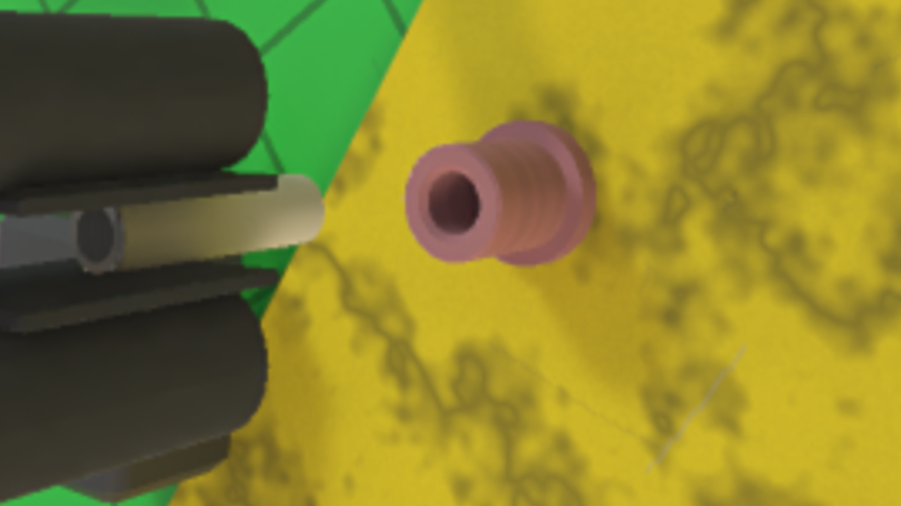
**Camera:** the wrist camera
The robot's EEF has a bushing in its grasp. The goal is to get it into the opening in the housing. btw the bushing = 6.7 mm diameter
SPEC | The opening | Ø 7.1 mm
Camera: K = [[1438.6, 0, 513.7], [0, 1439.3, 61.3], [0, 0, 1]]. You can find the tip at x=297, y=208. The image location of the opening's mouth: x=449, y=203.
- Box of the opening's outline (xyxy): [424, 171, 476, 236]
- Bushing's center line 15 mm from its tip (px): x=182, y=223
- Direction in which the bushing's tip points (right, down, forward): [0.54, 0.00, 0.84]
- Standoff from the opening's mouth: 24 mm
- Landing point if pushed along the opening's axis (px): x=442, y=190

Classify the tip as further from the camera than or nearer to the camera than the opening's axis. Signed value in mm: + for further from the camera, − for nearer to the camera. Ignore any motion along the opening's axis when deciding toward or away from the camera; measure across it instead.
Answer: 1

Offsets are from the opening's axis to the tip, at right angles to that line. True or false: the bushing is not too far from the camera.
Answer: False

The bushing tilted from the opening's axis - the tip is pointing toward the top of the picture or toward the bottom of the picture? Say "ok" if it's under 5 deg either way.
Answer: ok

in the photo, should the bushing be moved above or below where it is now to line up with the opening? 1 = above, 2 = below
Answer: 2

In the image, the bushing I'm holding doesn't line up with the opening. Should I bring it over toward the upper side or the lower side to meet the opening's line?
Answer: lower
